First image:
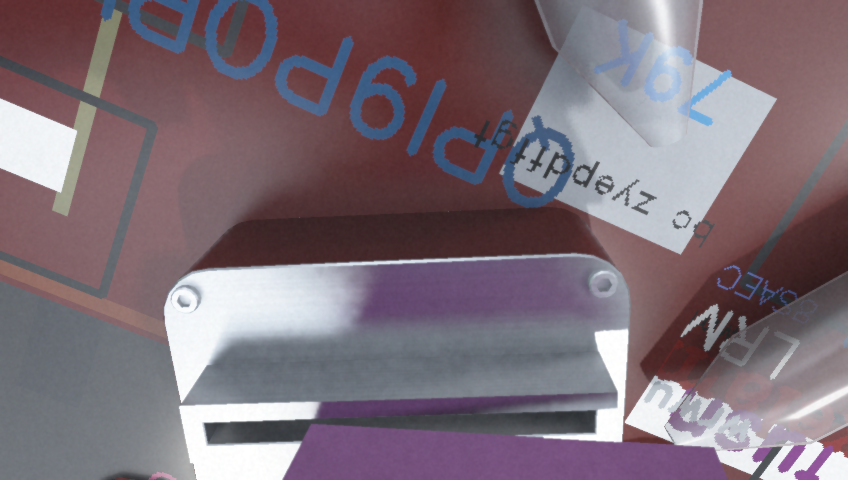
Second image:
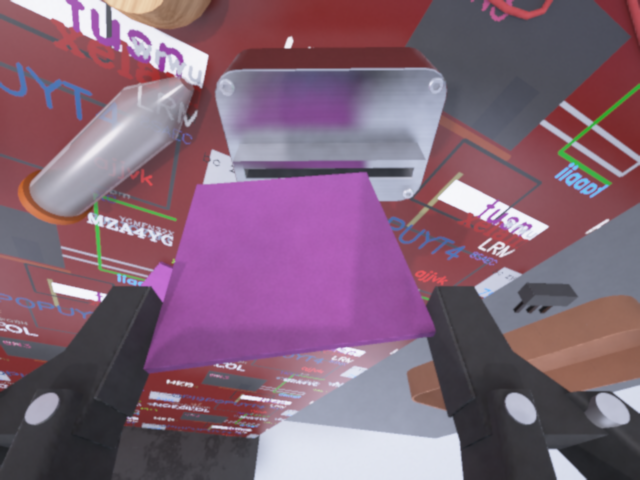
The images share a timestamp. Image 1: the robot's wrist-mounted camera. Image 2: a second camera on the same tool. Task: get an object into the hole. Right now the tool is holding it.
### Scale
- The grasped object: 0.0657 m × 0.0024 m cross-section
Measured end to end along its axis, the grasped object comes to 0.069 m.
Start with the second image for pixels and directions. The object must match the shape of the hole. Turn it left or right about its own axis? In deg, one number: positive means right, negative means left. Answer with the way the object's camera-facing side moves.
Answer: 0
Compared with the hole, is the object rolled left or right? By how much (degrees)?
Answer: 0 deg
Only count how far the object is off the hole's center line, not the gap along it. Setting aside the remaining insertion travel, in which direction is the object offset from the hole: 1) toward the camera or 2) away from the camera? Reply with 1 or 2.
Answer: 2
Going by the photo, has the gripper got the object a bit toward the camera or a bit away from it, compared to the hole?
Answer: A bit away from the camera, 1.8 mm.
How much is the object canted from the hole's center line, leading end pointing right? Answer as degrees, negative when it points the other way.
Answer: -7
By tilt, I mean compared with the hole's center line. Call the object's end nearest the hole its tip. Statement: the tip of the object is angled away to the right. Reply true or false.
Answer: false
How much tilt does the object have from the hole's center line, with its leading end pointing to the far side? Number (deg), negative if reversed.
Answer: 1
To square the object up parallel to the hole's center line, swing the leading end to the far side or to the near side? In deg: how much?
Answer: 1 deg to the near side
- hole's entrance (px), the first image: (398, 428)
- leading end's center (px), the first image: (502, 440)
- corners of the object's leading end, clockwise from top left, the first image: (313, 423), (711, 446), (709, 458), (315, 435)
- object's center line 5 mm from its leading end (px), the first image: (501, 459)
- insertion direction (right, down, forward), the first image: [0.03, -0.33, 0.94]
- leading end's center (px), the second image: (284, 180)
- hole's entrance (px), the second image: (328, 173)
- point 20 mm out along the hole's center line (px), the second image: (330, 205)
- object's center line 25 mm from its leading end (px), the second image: (287, 223)
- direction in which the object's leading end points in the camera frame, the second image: [-0.13, -0.70, 0.70]
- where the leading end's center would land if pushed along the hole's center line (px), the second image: (285, 174)
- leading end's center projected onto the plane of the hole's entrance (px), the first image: (500, 424)
